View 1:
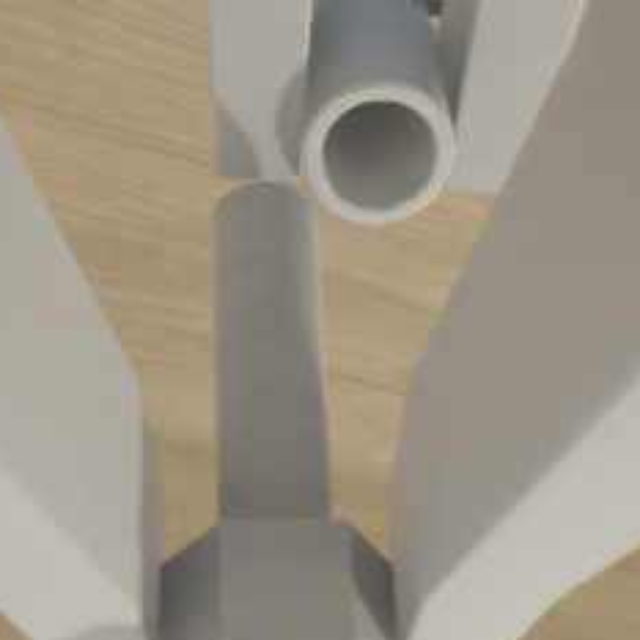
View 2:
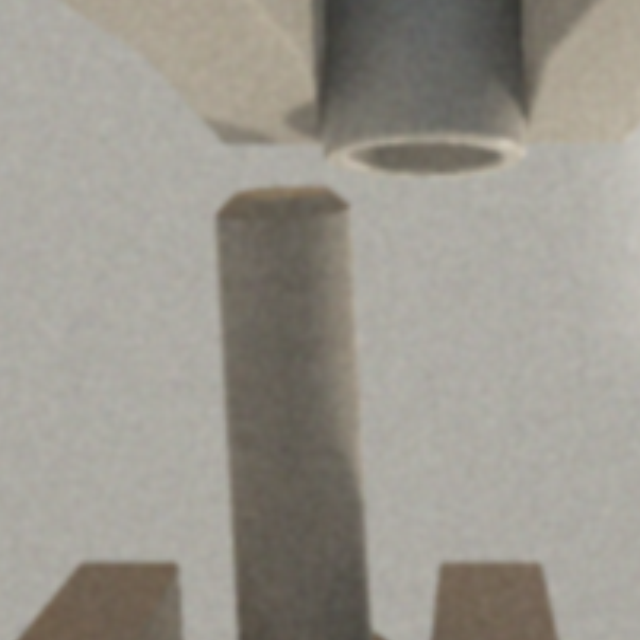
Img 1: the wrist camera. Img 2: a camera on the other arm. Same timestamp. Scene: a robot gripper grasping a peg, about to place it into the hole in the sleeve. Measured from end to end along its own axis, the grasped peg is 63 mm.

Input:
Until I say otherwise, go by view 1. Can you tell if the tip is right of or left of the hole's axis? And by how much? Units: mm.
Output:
left, 12 mm
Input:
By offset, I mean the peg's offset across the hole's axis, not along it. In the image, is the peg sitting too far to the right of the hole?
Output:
No
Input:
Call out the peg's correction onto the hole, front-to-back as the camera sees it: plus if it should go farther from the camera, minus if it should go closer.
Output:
-4 mm
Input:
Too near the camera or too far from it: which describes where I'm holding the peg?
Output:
Too far from it.
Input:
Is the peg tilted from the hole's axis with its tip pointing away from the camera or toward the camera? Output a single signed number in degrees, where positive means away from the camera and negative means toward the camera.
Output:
-18
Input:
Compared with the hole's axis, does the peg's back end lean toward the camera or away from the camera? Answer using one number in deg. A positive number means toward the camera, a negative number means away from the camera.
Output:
-18
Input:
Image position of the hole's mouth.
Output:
(378, 157)
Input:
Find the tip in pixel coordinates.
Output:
(263, 208)
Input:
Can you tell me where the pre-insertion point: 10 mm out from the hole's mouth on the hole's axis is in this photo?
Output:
(384, 211)
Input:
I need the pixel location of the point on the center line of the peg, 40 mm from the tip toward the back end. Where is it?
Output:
(276, 546)
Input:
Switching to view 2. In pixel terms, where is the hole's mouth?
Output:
(424, 159)
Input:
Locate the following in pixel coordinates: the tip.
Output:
(282, 191)
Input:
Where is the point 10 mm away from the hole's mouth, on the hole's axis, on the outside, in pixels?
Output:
(424, 286)
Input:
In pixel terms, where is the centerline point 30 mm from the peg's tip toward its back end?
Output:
(300, 546)
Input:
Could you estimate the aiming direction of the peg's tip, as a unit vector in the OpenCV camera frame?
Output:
[-0.05, -1.00, -0.05]
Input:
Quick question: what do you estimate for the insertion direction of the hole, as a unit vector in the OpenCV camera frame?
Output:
[0.00, -0.97, 0.26]
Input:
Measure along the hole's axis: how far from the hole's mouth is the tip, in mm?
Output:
1 mm
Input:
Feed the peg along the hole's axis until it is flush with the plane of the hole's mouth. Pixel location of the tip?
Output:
(282, 174)
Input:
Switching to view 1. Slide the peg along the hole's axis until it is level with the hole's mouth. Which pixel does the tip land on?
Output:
(263, 200)
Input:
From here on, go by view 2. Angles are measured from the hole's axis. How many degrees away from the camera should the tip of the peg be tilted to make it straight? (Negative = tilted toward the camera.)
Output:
18°
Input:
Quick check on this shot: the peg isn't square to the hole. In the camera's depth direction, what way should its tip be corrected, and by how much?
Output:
Away from the camera, 18°
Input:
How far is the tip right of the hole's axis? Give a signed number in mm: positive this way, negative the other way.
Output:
-11
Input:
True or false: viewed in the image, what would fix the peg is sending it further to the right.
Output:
True
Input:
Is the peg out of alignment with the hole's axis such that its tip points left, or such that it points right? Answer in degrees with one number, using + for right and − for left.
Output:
-3
